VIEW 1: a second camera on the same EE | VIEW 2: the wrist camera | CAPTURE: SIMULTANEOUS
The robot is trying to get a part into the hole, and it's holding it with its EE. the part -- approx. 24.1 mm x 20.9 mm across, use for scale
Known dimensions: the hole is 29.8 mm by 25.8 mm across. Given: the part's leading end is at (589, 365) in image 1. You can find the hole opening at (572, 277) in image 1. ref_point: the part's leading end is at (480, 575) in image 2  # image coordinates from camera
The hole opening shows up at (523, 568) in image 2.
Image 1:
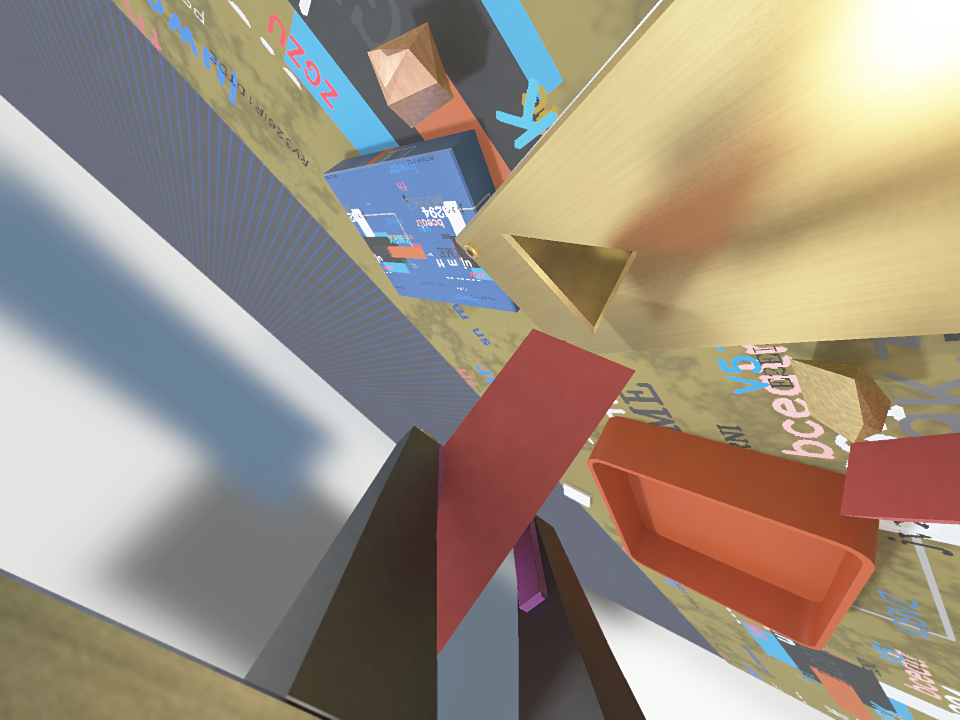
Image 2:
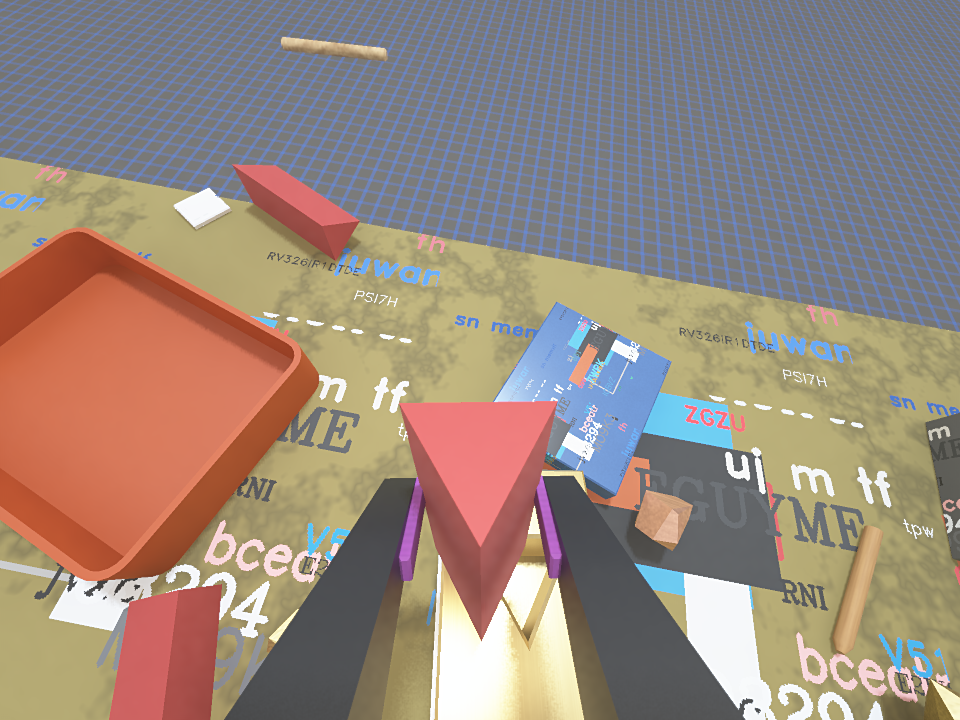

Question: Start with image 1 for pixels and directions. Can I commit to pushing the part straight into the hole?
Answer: No. Tilt the part's rear end 6 degrees closer to the camera, pivoting on its leading end. Shift the part 14.0 mm left and 1.5 mm closer to the camera. Then slide it straight in.
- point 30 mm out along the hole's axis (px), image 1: (483, 384)
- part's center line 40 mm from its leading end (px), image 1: (469, 533)
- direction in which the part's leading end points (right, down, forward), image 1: [0.60, -0.78, 0.14]
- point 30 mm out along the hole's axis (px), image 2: (543, 541)
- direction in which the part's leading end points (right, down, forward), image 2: [0.01, 0.70, 0.72]
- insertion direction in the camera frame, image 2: [-0.07, 0.63, 0.78]
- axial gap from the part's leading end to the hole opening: 12.9 mm
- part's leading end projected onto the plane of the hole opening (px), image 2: (477, 584)
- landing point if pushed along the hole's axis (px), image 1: (624, 319)
